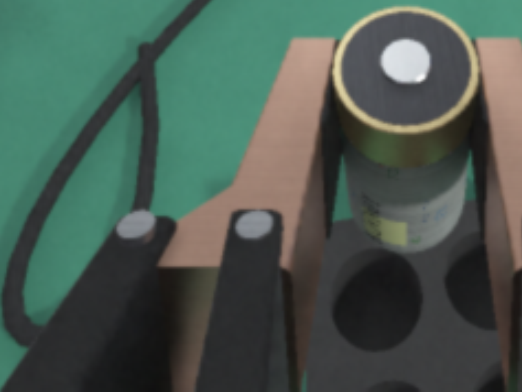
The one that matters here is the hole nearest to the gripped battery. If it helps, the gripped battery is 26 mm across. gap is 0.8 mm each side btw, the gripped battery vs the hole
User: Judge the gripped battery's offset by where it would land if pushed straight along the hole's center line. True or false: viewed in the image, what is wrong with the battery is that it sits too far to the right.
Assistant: True
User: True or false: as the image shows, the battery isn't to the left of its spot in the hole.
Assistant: True
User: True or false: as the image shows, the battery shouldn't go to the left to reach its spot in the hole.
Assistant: False
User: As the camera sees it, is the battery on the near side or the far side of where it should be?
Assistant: the near side
